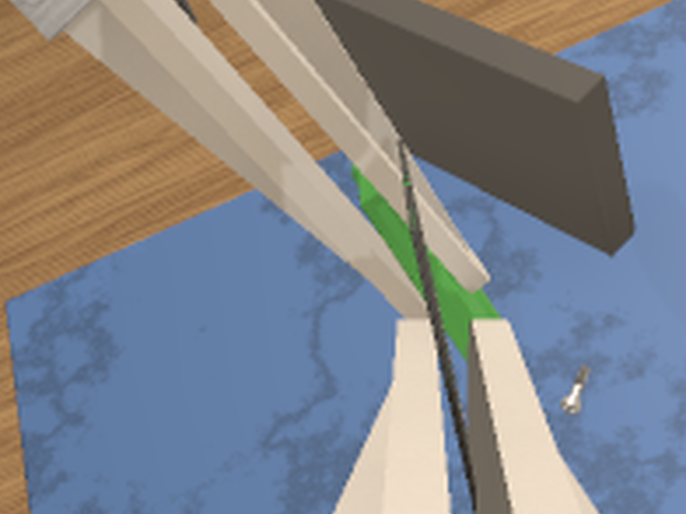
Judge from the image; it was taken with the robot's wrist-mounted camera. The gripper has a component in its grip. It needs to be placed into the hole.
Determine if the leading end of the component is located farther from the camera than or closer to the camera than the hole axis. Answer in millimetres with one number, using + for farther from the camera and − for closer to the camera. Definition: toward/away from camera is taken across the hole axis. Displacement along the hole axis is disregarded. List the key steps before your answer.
Tip at [430, 279], hole at [451, 311]
Gap along the axis ≈ 23.1 mm
Pushed straight in, it lands at [423, 251]
Its miss has a component of 65.5 px closer to the camera
Scale that way ≈ 4.54 px/mm
Offset = 65.5 / 4.54 = 14.4 mm
Answer: -14.4
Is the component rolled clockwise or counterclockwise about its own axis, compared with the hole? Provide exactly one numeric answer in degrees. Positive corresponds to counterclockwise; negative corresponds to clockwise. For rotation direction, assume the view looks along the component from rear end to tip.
-21
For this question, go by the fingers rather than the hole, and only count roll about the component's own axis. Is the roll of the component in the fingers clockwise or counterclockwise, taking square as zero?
counterclockwise
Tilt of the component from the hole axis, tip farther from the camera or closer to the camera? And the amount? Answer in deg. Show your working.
If it were straight, the component would be seen about 15° from end-on
It's seen about 14° from end-on
Its rear end leans 15 - 14 = 1° closer to the camera, so its tip points farther from the camera
Answer: 1 deg farther
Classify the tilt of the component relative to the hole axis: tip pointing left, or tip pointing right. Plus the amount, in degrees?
1 deg right
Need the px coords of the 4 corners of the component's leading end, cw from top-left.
[398, 147], [403, 146], [460, 400], [456, 401]
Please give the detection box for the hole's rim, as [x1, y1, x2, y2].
[375, 201, 522, 412]
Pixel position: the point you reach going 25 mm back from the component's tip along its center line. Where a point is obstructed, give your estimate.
[437, 312]
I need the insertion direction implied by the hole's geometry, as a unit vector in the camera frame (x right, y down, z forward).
[-0.05, -0.35, 0.94]
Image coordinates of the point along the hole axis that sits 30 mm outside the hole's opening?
[465, 355]
